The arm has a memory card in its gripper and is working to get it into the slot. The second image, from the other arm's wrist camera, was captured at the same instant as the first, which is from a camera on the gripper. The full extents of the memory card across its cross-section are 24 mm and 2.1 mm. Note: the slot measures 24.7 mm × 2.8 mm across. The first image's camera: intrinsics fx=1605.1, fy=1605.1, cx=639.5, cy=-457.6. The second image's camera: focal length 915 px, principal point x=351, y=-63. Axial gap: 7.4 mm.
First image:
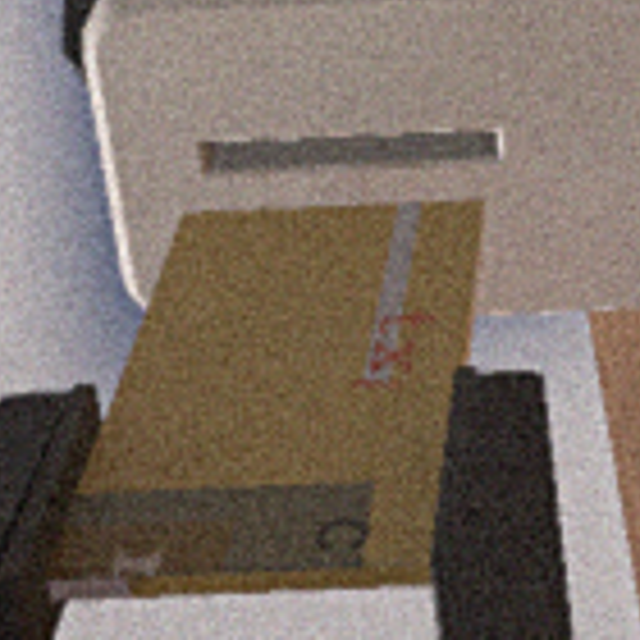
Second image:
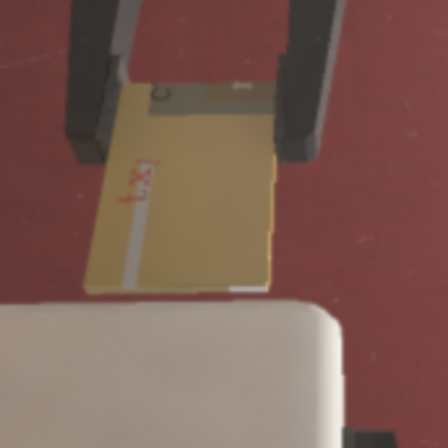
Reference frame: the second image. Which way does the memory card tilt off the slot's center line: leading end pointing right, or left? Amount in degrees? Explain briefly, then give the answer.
Leading end at x=176, y=290
30 mm back along its center line: x=199, y=96
If it were straight, that would be at x=199, y=96
The difference has a component of 0.0 px left
At about 6.57 px/mm, that's 0.0 / 6.57 = 0.0 mm
Its rear end leans asin(0.0 / 30) = 0° that way
Final answer: 0°

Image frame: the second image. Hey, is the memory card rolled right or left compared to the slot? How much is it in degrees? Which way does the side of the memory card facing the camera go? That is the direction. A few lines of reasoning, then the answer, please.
Across its leading end, its midline runs from x=85, y=291 to x=267, y=288
Matched to the slot, that would run from x=85, y=291 to x=267, y=288
So it's rolled about 0°
Final answer: 0°

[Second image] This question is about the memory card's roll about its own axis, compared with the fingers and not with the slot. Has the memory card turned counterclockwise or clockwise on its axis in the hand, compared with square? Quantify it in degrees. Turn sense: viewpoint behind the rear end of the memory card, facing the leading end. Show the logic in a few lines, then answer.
Across its leading end, its midline runs from x=85, y=291 to x=267, y=288
Square in the fingers, that would run from x=85, y=291 to x=267, y=288
So it's rolled about 0°
Final answer: 0°

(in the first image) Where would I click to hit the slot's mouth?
x=351, y=153

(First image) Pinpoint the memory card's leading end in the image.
x=335, y=214

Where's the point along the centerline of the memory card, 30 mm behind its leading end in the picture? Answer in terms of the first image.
x=250, y=553

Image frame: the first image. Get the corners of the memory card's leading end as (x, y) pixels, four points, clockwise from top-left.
x=183, y=210, x=484, y=197, x=486, y=219, x=187, y=232

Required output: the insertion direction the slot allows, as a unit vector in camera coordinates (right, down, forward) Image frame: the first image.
[-0.01, -0.30, 0.95]

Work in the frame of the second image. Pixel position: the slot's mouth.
x=169, y=348

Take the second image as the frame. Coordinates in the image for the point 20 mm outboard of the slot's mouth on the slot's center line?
x=187, y=201

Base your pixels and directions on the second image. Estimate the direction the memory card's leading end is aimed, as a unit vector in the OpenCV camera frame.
[0.01, 0.73, -0.69]

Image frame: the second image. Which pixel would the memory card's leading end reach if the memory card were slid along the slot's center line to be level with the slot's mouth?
x=169, y=348

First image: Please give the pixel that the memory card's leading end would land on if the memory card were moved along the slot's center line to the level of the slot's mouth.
x=351, y=153
